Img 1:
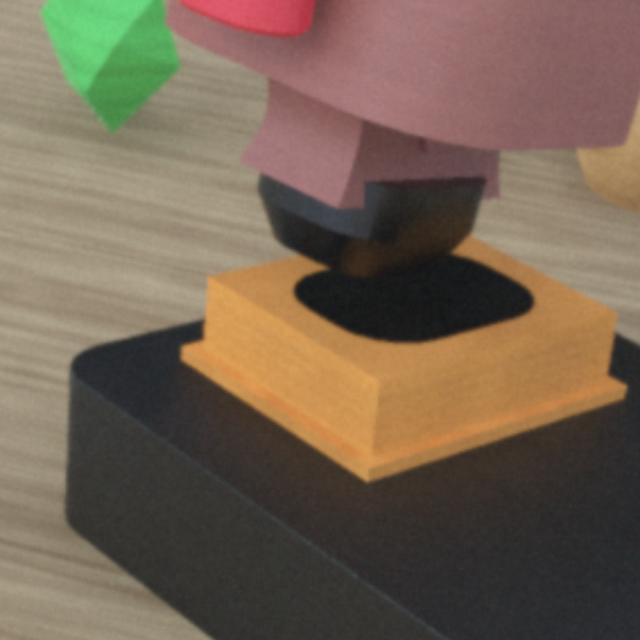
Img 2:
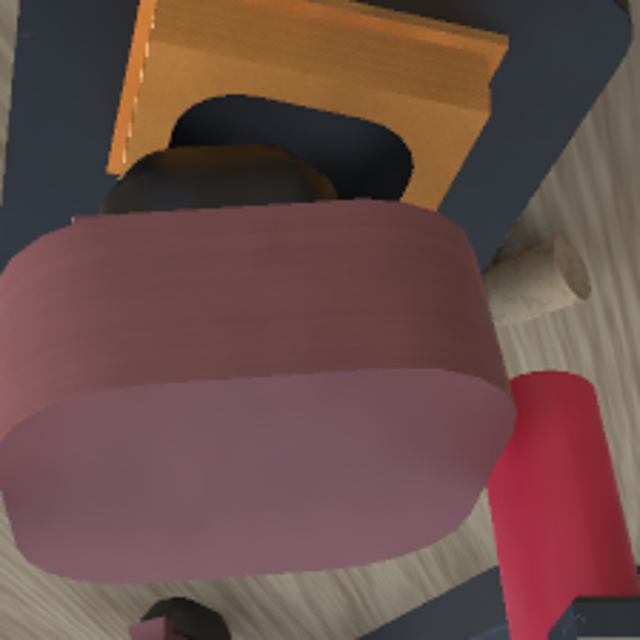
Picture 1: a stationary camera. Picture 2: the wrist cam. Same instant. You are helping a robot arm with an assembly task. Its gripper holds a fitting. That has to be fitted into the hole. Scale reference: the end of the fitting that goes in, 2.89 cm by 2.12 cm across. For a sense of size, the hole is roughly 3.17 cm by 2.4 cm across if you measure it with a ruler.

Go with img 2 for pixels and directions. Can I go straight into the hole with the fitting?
Not yet. Swing the fitting's rear end 11° to the left and 3° nearer to the camera, pivoting on its leading end. Turn it 10° clockwise, as seen from its rear end. Move the fitting 9.1 mm to the right and 3.5 mm further from the camera. Then slide it straight in.
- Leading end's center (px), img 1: (355, 251)
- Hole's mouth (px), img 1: (415, 294)
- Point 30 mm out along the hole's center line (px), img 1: (442, 73)
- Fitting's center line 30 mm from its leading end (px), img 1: (417, 20)
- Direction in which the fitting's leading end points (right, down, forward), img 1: [-0.27, 0.89, 0.35]
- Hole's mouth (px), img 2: (286, 171)
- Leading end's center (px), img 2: (212, 187)
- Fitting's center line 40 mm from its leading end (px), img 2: (248, 478)
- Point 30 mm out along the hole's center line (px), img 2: (271, 361)
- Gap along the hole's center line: 7.2 mm
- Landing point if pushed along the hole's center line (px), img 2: (217, 145)
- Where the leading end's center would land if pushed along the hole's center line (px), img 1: (349, 302)

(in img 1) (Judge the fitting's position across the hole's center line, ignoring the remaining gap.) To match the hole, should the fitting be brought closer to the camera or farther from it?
Farther

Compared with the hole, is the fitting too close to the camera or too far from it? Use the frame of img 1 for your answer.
Too close
